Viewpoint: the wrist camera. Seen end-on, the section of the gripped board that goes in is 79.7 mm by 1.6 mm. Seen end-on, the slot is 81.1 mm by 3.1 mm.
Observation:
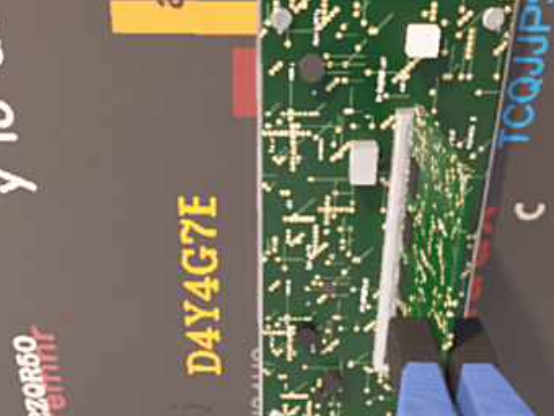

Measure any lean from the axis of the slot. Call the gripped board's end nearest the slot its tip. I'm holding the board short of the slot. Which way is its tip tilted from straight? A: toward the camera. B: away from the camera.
B

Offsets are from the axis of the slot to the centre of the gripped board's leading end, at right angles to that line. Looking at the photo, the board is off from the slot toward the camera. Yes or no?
Yes

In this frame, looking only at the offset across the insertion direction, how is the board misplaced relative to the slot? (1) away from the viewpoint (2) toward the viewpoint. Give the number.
2

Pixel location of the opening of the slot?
(398, 256)

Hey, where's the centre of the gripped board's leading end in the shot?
(401, 246)

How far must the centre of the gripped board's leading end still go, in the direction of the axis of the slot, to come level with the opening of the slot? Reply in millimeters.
13 mm

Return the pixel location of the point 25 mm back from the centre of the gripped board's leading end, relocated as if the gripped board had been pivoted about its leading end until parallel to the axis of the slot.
(413, 288)

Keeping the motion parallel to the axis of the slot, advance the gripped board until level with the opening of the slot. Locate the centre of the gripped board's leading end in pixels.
(396, 228)
